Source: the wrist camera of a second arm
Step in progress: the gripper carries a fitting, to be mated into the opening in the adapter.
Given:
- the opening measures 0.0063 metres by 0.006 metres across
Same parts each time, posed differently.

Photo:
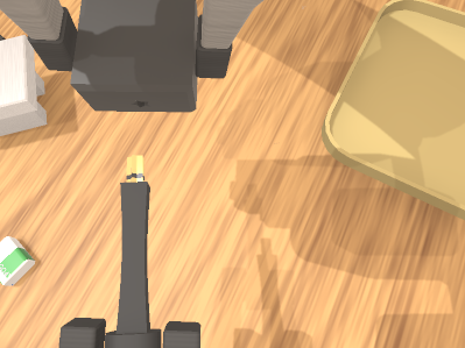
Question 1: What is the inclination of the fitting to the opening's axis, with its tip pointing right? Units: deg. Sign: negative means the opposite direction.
-4
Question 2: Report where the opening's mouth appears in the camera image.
(141, 104)
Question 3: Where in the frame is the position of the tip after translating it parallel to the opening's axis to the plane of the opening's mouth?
(139, 109)
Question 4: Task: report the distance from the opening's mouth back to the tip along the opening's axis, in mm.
15.8 mm

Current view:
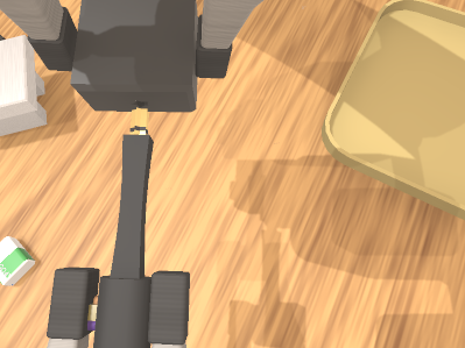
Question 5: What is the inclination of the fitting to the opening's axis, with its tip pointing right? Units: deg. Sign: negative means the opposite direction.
0
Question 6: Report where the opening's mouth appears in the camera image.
(141, 104)
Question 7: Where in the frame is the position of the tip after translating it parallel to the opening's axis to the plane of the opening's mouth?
(141, 104)
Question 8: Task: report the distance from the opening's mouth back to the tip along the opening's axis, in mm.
2.1 mm

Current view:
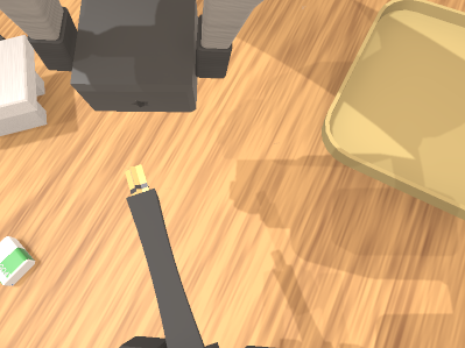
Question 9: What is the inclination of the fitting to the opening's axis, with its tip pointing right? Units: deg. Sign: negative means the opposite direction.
-19
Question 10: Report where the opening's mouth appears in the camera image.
(141, 104)
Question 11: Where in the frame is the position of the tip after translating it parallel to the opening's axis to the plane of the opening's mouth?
(140, 99)
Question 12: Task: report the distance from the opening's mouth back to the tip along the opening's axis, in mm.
21.2 mm

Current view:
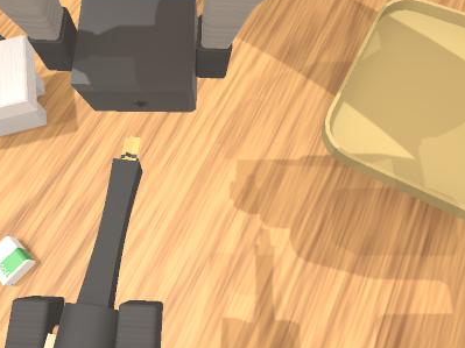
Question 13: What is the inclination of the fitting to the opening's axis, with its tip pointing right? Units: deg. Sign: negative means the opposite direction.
7
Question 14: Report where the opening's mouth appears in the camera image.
(141, 104)
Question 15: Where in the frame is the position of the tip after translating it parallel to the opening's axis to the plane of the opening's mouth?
(136, 108)
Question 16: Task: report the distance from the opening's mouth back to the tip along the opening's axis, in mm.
10.4 mm

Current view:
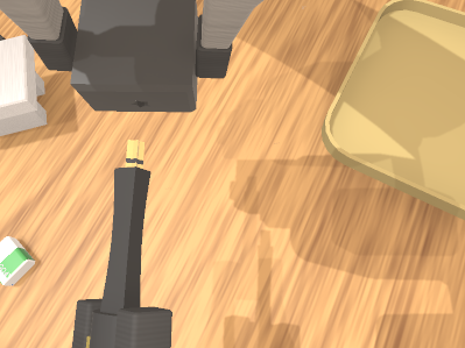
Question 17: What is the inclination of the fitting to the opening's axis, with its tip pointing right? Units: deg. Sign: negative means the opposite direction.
0
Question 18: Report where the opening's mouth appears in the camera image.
(141, 104)
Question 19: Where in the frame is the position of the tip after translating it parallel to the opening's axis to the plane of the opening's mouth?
(138, 107)
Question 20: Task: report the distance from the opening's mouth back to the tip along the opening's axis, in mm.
11.3 mm
